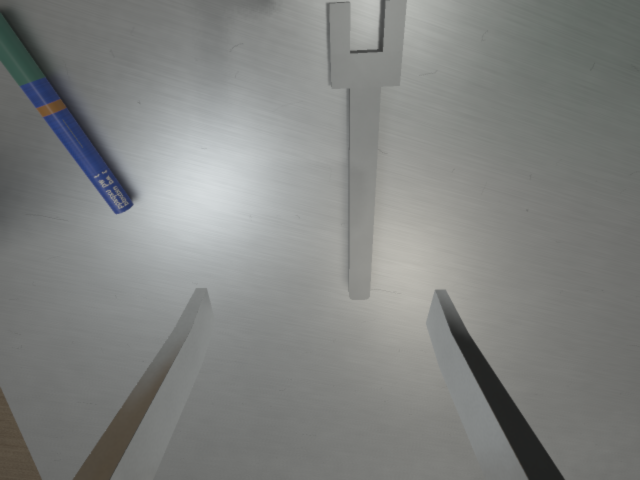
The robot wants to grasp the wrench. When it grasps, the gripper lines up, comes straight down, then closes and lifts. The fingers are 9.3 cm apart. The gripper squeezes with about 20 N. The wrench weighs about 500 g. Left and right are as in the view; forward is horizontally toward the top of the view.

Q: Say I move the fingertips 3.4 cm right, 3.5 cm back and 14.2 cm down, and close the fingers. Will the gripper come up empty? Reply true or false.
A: false

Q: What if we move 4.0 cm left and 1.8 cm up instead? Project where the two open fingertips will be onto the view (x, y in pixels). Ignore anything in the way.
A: (96, 339) and (338, 341)

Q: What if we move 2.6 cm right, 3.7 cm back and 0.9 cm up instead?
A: (276, 374) and (476, 376)
